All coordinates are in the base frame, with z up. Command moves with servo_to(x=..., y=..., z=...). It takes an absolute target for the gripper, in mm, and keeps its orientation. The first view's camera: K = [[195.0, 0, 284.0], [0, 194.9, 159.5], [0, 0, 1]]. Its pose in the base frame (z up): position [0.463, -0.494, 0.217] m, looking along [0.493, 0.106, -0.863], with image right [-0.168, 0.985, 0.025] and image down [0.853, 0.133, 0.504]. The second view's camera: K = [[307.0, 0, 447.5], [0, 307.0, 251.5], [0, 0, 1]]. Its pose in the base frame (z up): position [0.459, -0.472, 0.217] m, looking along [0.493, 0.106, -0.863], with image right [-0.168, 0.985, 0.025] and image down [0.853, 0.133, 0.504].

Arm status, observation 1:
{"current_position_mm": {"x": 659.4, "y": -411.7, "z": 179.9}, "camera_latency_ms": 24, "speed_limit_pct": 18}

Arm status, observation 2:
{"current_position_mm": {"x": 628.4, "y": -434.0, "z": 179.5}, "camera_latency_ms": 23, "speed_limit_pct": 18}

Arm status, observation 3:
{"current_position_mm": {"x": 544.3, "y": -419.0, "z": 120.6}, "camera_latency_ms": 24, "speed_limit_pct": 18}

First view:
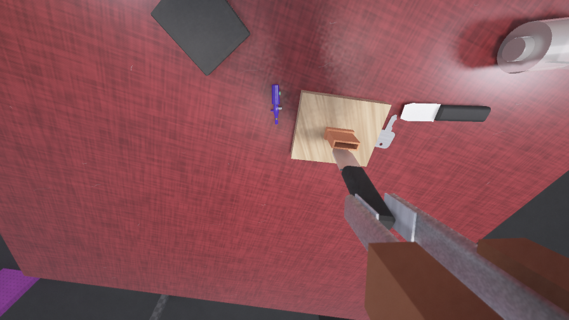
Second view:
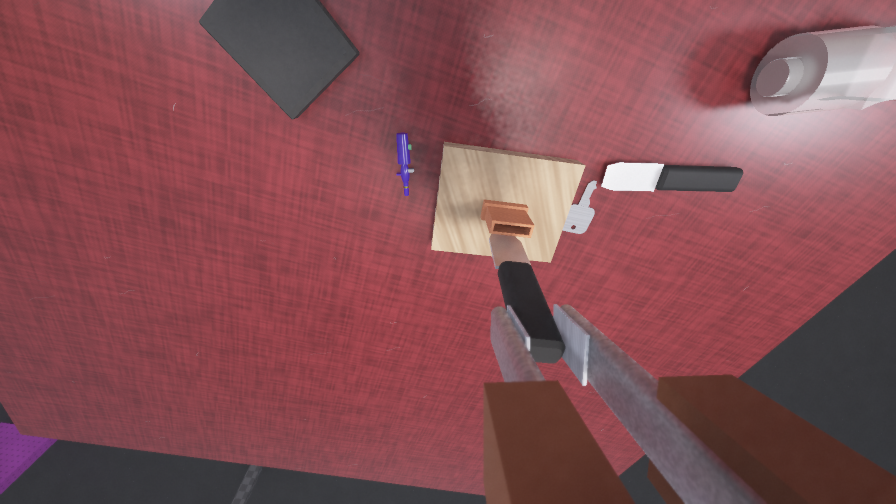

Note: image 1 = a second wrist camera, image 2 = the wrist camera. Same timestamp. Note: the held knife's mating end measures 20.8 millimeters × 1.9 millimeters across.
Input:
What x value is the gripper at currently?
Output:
544.3
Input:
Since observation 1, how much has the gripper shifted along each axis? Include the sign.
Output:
{"x": -115.1, "y": -7.3, "z": -59.3}
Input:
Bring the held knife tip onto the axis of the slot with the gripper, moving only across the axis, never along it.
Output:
servo_to(x=539.2, y=-414.1, z=120.6)
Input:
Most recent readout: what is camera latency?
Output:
24 ms
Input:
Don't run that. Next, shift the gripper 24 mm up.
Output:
servo_to(x=544.3, y=-419.0, z=144.6)
